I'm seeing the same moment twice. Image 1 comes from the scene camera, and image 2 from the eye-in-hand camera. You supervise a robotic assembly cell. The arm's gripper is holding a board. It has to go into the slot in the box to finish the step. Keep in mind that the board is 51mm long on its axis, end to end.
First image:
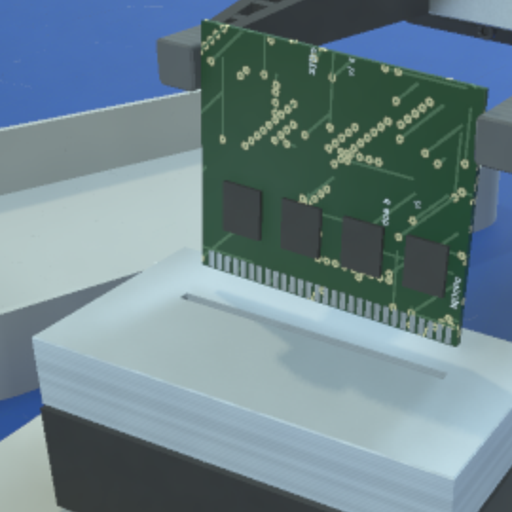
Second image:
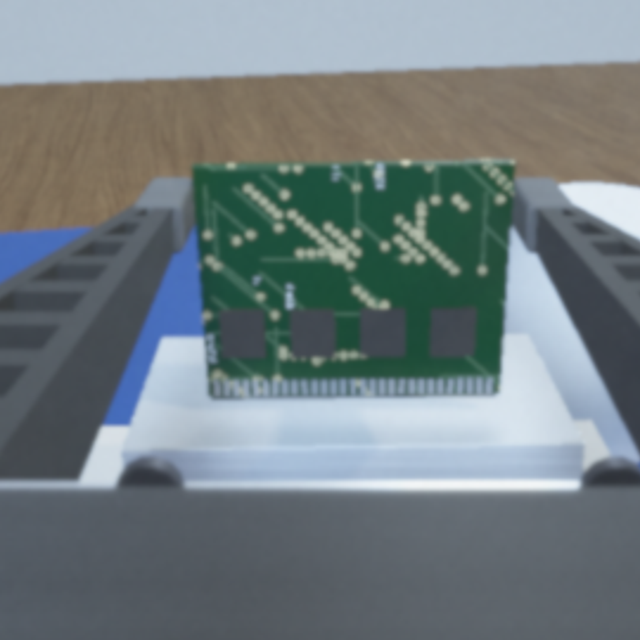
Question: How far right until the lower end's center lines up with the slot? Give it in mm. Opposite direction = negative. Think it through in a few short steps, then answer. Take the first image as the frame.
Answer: Lower end at (326, 303), slot at (309, 334)
Gap along the axis ≈ 4.1 mm
Pushed straight in, it lands at (326, 321)
Its miss has a component of 17.5 px right
Scale that way ≈ 5.01 px/mm
Offset = 17.5 / 5.01 = 3.5 mm
Answer: -3.5

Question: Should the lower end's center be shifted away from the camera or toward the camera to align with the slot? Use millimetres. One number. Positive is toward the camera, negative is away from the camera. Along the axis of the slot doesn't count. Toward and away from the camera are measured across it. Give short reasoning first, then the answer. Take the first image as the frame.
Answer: The first image: lower end at (326, 303), slot at (309, 334)
The second image: lower end at (354, 393), slot at (353, 395)
Let g be the gap along the axis, d the offset away from the first image's camera, and s the offset to the right in the first image
s ≈ 3.5 mm
In the first image it looks 6.1 mm out along the axis: 0.86 g + 0.52 d = 6.1
In the second image it looks 0.4 mm out along the axis: 0.86 g - 0.42 d - 0.3 s = 0.4
Solving: g = 4.1 mm, d = 4.9 mm
Answer: +4.9

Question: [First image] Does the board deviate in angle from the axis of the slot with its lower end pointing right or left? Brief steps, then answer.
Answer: Lower end at (326, 303)
50 mm back along its center line: (338, 58)
If it were straight, that would be at (323, 62)
The difference has a component of 15.0 px right
At about 5.6 px/mm, that's 15.0 / 5.6 = 2.7 mm
Its tail end leans asin(2.7 / 50) = 3° that way, so its lower end points left
Answer: Left

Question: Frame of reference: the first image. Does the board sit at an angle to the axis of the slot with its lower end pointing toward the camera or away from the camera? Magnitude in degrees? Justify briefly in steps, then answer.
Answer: Lower end at (326, 303)
50 mm back along its center line: (338, 58)
If it were straight, that would be at (323, 62)
The difference has a component of 5.1 px away from the camera
At about 1.7 px/mm, that's 5.1 / 1.7 = 3.0 mm
Its tail end leans asin(3.0 / 50) = 3° that way, so its lower end points toward the camera
Answer: Toward, 3°
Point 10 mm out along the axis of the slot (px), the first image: (308, 290)
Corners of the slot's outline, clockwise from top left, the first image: (180, 298), (187, 293), (447, 373), (441, 378)
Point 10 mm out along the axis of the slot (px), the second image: (354, 353)
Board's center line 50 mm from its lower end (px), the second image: (353, 168)
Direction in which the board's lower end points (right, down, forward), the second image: [0.01, 0.94, 0.34]
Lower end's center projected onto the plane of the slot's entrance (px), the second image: (354, 411)

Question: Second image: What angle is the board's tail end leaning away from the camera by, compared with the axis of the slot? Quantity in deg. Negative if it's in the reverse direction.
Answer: -5

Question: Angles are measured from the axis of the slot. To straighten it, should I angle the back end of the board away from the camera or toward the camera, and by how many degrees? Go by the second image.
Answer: Away from the camera, 5 degrees
